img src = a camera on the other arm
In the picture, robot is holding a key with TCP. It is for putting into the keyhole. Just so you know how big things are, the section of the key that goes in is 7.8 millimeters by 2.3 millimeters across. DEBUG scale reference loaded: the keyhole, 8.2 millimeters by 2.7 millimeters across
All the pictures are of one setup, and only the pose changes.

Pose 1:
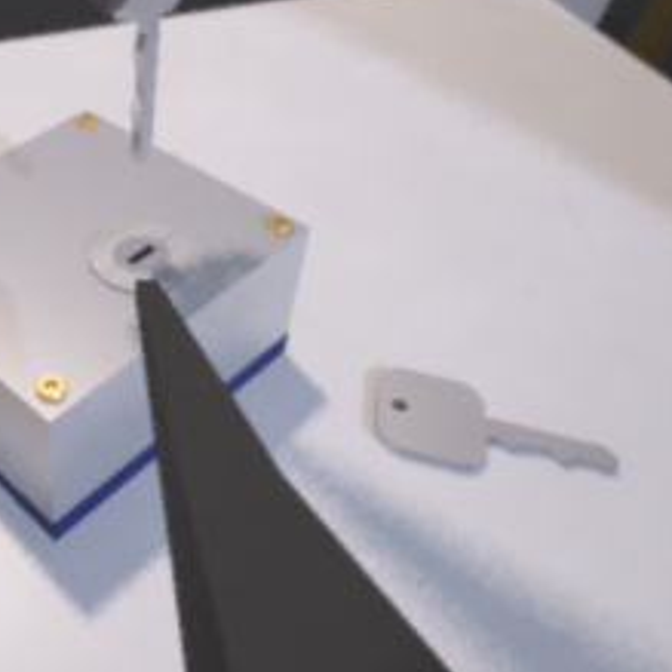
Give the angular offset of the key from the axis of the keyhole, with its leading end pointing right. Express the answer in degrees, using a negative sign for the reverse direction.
0

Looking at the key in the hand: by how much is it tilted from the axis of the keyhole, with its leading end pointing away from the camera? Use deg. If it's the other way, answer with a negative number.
-14

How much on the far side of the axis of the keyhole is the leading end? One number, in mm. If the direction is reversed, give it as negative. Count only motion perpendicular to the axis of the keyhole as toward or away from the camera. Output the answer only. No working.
2.7

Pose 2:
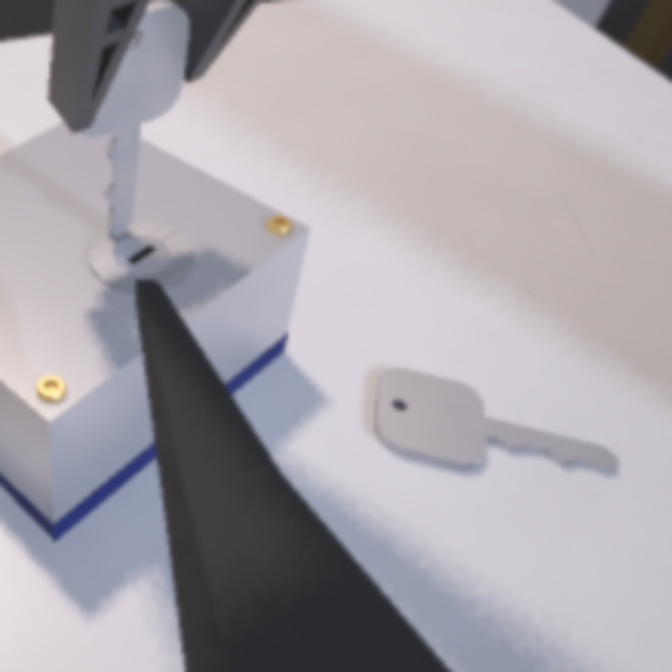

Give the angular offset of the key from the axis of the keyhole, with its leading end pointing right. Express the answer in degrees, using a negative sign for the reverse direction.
-2

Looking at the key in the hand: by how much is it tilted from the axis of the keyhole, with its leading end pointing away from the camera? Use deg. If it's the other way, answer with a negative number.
2

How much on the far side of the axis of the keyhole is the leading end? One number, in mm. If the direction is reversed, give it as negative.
7.2

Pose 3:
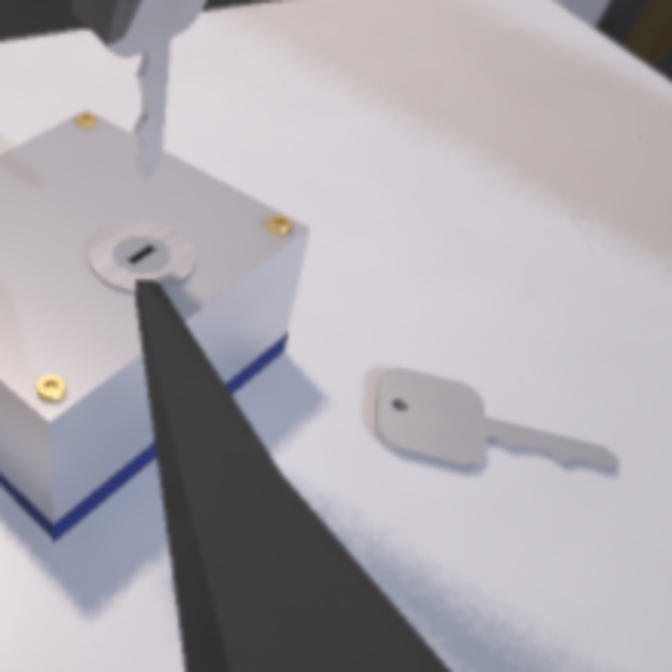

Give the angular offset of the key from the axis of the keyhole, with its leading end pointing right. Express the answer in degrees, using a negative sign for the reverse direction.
0

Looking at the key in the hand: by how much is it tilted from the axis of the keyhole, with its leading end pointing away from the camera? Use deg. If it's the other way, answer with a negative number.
0

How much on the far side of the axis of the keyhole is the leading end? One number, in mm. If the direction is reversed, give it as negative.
-0.1

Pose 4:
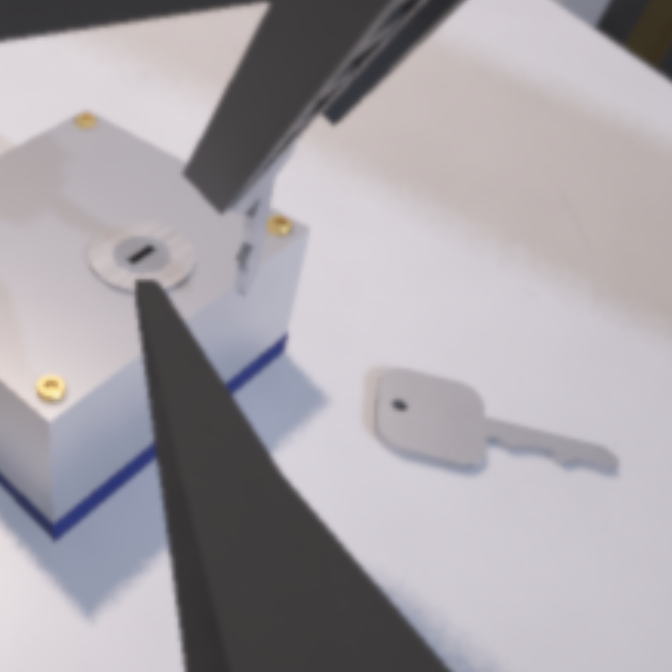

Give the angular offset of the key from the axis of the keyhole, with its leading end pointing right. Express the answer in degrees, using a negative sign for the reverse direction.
1

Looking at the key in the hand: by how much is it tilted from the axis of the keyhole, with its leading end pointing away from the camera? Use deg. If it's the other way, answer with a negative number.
7

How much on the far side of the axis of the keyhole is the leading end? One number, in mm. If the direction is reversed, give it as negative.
-18.3

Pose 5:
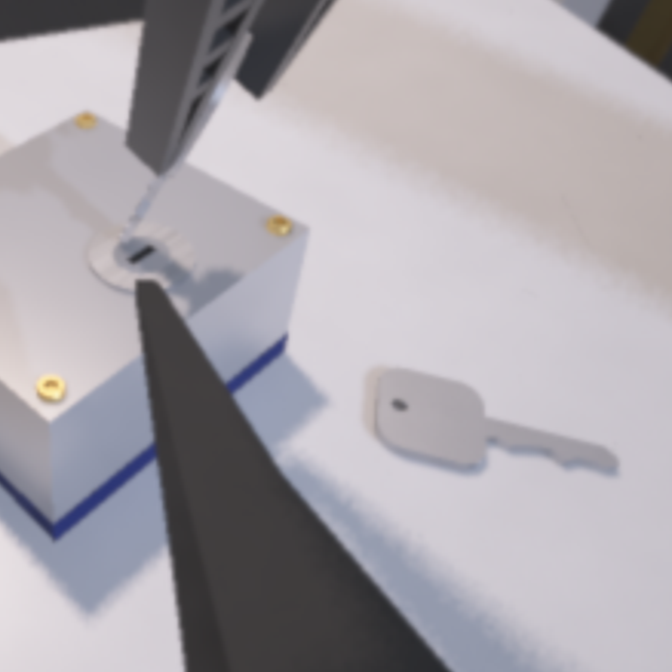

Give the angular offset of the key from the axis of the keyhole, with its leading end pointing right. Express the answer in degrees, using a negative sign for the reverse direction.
-20

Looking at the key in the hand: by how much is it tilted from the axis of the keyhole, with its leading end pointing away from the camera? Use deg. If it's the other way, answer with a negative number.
10

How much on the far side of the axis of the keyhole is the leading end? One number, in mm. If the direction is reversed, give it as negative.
4.1

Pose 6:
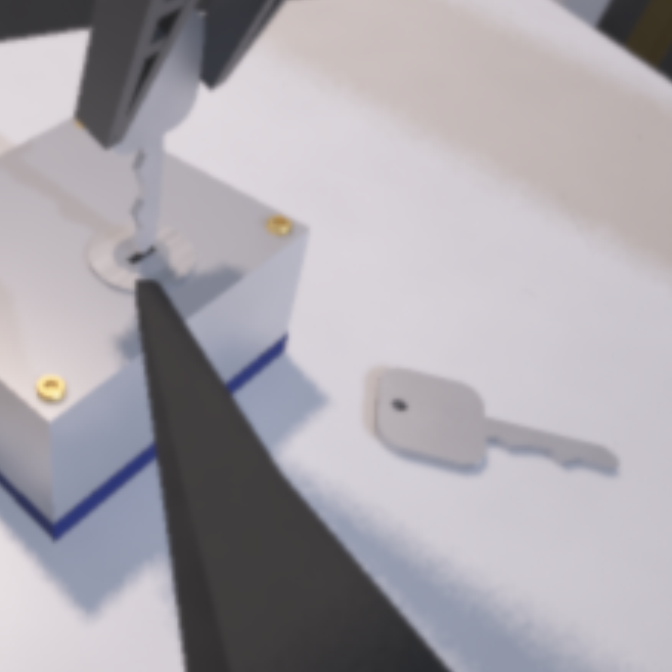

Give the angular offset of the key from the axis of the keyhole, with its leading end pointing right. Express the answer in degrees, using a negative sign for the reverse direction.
0

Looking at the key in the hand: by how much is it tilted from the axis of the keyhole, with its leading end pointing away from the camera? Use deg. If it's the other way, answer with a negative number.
0

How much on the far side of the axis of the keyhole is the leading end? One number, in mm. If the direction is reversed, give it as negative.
0.0

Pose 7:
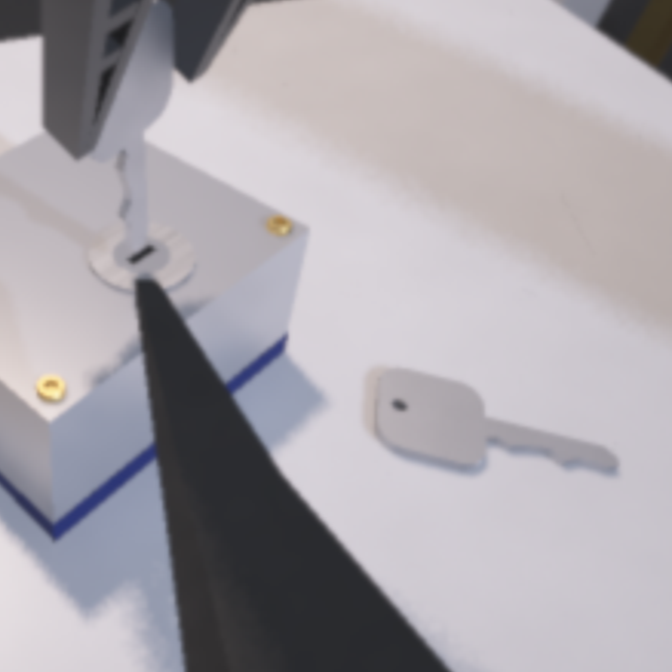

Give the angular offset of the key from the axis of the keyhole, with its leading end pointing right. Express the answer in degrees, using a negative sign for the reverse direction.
5

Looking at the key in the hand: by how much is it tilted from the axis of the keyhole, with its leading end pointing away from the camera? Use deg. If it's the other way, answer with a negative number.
4

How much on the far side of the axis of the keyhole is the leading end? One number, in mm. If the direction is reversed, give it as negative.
-6.0
